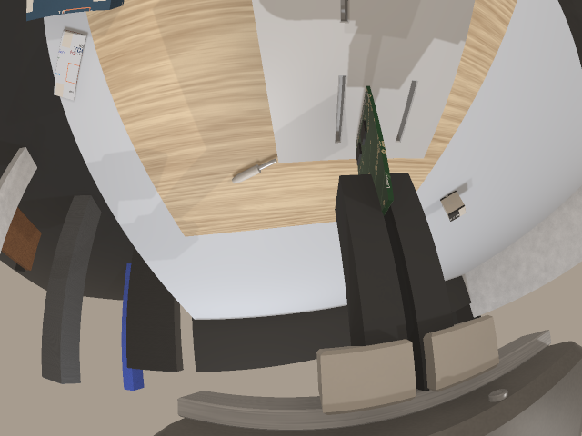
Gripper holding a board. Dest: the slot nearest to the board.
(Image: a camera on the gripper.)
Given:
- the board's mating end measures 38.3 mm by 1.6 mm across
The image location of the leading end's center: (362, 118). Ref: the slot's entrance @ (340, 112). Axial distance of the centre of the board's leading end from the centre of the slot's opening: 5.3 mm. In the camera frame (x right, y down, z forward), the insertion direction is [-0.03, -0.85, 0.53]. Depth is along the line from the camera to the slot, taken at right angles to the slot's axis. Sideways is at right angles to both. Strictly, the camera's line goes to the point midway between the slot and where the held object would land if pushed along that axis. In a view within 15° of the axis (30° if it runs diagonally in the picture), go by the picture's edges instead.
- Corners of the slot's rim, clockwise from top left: (339, 76), (345, 76), (340, 141), (335, 142)
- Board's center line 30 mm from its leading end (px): (369, 166)
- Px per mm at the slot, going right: 2.0
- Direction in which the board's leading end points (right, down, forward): [0.09, -0.90, 0.42]
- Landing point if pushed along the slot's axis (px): (359, 112)
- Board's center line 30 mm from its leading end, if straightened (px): (380, 161)
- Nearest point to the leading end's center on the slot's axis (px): (342, 117)
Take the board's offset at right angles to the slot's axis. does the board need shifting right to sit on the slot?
no
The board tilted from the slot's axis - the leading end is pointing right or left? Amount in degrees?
Right, 9.3 degrees
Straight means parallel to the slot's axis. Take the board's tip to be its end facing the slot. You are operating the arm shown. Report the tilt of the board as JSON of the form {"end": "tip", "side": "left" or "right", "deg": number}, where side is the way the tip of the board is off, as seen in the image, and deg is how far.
{"end": "tip", "side": "right", "deg": 9.3}
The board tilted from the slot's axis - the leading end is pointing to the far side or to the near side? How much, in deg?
Near side, 2.5 degrees
